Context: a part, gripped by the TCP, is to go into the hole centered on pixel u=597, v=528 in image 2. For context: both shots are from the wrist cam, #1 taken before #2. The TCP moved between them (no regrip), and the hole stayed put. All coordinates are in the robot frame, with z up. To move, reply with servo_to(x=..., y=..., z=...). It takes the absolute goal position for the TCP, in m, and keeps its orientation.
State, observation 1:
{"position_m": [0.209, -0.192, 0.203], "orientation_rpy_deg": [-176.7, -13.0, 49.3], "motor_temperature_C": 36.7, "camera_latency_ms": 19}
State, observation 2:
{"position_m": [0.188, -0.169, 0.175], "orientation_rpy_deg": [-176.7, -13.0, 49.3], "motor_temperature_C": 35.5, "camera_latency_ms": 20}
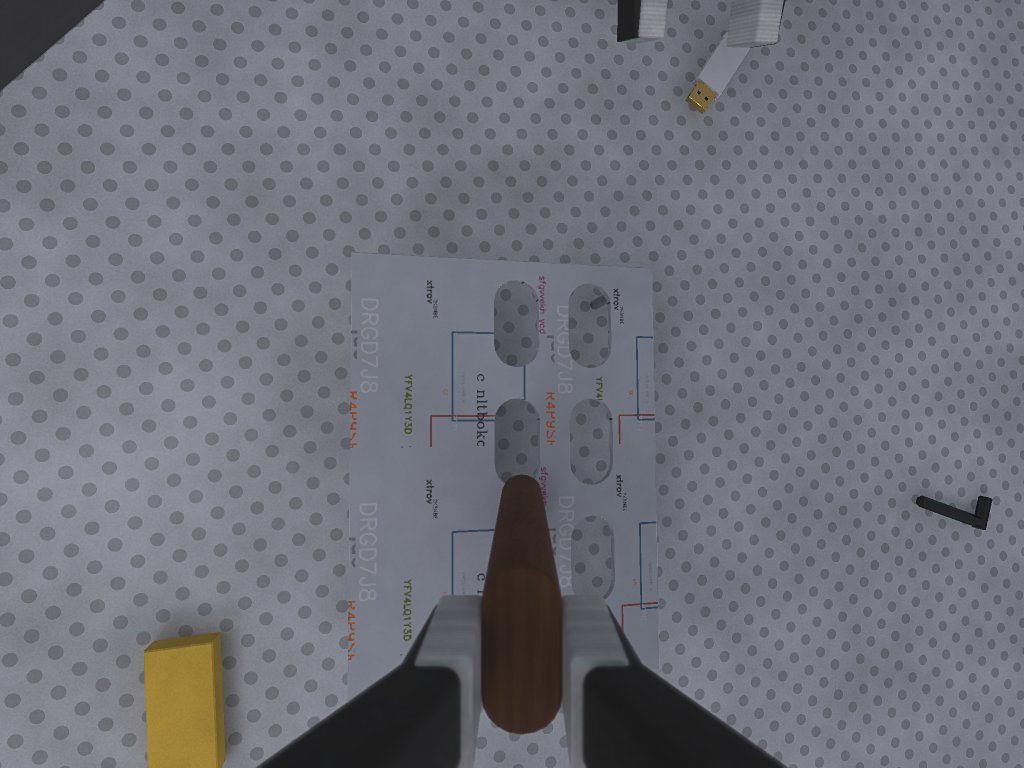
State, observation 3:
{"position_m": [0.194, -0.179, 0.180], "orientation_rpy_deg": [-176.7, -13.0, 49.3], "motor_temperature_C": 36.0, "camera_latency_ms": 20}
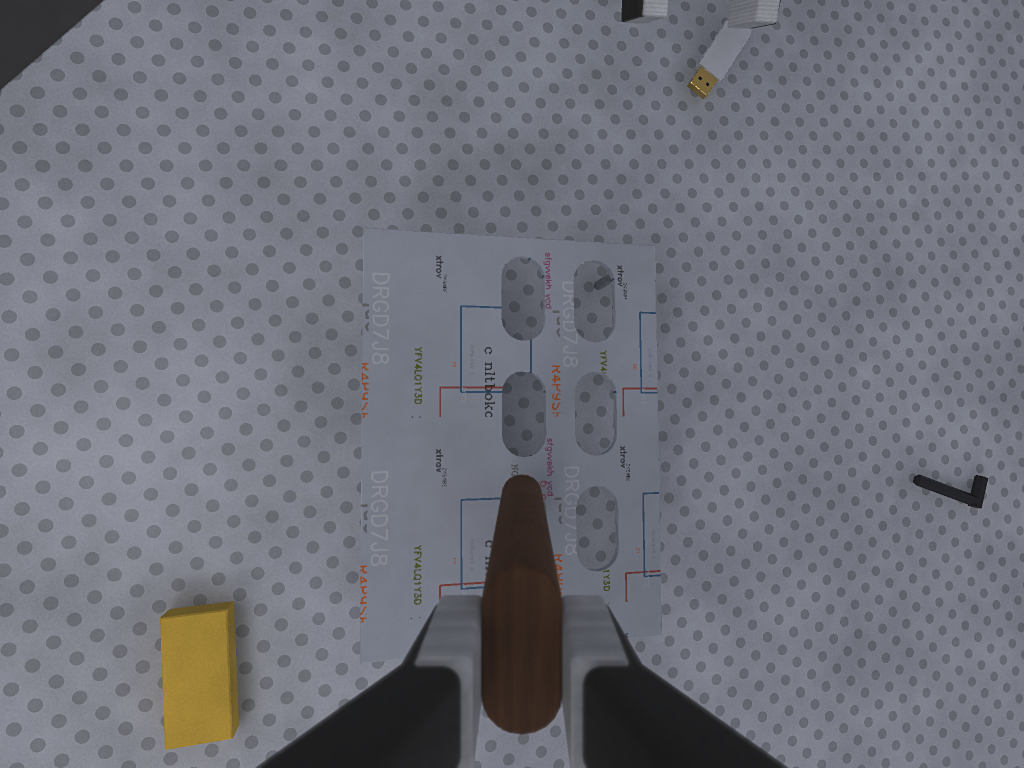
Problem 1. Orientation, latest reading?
[-176.7, -13.0, 49.3]
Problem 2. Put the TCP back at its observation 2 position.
servo_to(x=0.188, y=-0.169, z=0.175)
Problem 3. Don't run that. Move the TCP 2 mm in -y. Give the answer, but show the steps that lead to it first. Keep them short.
Now at [0.194, -0.179, 0.180]
Move by [0.000, -0.002, 0.000]
x: 0.194 + 0.000 = 0.194
y: -0.179 - 0.002 = -0.181
z: 0.180 + 0.000 = 0.180
Final answer: servo_to(x=0.194, y=-0.181, z=0.180)
